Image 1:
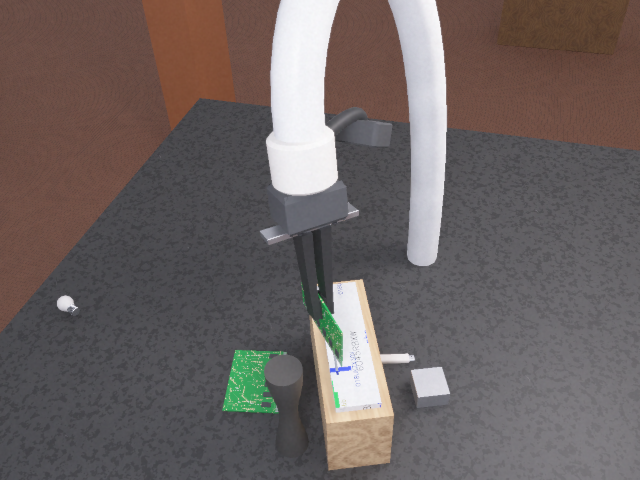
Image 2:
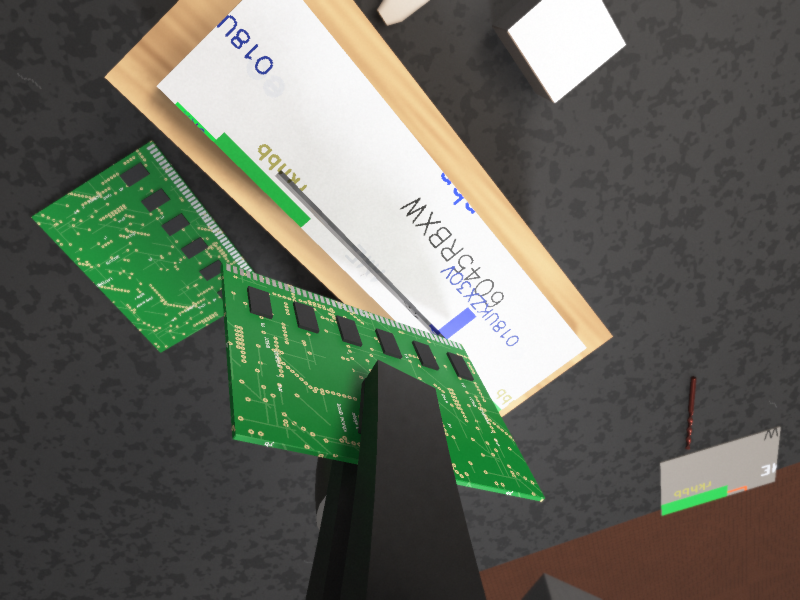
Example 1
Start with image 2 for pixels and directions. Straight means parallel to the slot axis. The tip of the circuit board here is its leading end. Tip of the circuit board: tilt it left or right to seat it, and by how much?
Right by 4°
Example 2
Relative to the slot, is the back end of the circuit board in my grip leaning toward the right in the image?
Yes
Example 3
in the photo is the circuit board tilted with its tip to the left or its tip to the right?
left
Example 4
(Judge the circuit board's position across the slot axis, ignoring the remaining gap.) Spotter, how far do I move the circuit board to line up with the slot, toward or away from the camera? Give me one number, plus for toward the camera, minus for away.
+5 mm
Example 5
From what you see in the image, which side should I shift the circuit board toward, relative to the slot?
The right
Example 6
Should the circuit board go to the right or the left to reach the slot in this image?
The right
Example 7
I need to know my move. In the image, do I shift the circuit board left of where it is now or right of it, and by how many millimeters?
Right of it, 9 mm
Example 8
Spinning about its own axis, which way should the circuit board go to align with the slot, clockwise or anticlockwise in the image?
It should go clockwise.
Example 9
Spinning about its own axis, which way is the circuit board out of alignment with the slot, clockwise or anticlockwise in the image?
It's out anticlockwise.
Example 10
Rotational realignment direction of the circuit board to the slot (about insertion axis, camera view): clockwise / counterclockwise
clockwise
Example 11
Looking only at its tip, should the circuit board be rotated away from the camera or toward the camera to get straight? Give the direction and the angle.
Away from the camera, 8°
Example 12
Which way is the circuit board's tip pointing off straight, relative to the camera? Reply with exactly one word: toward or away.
toward
